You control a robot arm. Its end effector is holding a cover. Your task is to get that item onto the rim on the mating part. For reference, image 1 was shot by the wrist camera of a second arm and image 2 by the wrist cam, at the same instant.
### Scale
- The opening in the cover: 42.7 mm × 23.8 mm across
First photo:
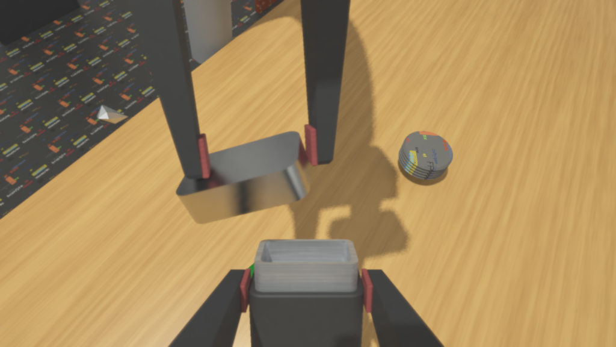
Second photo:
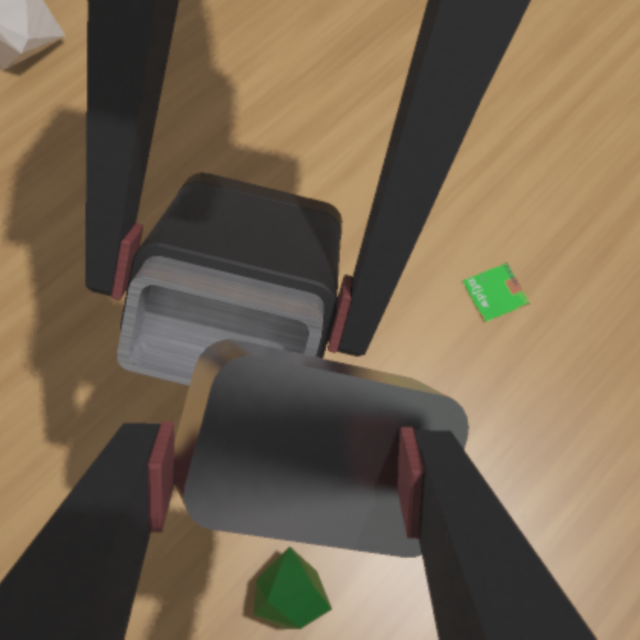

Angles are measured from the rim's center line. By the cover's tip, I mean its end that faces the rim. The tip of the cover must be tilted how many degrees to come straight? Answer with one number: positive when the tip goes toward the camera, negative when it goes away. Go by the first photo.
+19°
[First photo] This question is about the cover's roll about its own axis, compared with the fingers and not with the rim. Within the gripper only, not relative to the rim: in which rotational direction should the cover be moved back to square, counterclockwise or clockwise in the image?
Counterclockwise
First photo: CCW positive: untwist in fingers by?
+14°
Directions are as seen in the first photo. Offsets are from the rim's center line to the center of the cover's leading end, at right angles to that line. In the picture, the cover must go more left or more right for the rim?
More right
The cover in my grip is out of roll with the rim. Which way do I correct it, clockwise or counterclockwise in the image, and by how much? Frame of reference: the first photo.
Counterclockwise, by 4°.
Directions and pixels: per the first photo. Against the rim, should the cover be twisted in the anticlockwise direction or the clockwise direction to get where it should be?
anticlockwise
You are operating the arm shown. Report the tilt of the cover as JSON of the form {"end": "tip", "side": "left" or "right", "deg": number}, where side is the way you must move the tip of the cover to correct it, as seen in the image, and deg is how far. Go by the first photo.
{"end": "tip", "side": "left", "deg": 19}
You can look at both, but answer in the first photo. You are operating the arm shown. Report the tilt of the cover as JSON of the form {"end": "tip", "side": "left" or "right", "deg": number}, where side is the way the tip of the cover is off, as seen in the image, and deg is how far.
{"end": "tip", "side": "right", "deg": 19}
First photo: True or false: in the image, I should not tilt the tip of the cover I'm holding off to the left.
False
